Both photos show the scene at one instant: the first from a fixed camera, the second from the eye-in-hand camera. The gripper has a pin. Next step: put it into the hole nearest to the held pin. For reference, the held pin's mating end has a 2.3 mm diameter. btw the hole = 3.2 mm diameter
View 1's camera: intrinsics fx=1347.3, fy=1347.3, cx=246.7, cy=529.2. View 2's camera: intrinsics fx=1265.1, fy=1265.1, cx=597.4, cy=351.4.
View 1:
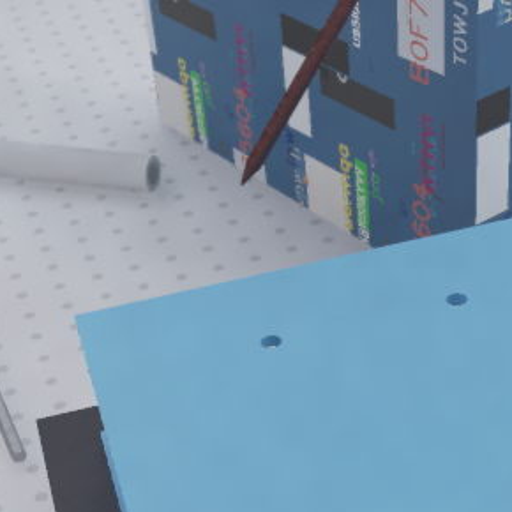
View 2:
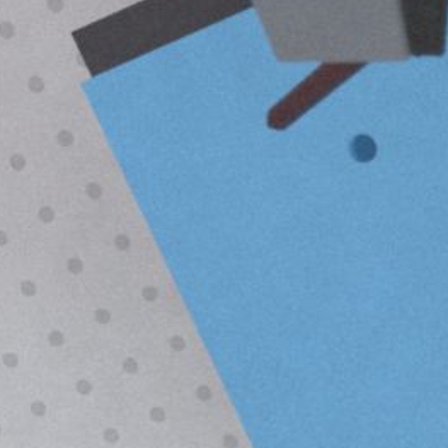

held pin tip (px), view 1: [241, 185]
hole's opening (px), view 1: [270, 341]
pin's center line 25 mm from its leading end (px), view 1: [337, 19]
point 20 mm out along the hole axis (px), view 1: [258, 222]
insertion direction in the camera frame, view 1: [0.10, 0.73, 0.68]
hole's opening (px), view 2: [362, 148]
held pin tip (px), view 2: [268, 126]
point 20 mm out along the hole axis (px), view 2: [309, 165]
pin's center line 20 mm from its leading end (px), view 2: [335, 71]
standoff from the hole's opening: 23 mm
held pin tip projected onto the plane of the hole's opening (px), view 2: [338, 112]
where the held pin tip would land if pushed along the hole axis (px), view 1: [257, 326]

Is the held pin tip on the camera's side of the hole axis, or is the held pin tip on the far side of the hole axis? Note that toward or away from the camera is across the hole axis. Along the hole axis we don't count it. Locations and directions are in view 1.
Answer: far side

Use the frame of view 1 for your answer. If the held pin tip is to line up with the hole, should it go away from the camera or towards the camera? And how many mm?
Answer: towards, 4 mm

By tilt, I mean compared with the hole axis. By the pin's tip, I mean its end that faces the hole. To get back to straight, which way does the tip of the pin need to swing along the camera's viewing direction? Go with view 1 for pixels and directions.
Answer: Away from the camera

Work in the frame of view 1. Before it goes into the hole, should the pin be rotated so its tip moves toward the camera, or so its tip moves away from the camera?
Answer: It should be rotated so its tip moves away from the camera.

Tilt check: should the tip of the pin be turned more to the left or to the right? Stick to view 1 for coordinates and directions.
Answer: right

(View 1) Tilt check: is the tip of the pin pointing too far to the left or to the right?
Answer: left

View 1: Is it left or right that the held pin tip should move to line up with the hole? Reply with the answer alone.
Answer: right

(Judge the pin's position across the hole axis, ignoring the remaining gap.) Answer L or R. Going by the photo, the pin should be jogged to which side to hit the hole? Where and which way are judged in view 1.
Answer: R

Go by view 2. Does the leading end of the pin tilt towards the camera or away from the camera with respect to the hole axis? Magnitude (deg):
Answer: away, 37 degrees

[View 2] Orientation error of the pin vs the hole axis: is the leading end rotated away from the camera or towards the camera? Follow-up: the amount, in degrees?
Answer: away, 37 degrees
